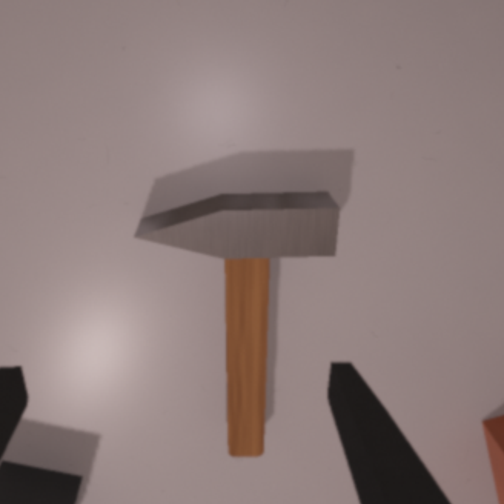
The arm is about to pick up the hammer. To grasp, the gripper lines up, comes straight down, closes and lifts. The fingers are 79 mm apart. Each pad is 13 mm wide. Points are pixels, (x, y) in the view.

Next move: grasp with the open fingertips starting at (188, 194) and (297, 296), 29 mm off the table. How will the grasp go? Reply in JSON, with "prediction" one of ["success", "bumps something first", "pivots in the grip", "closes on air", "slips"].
{"prediction": "closes on air"}
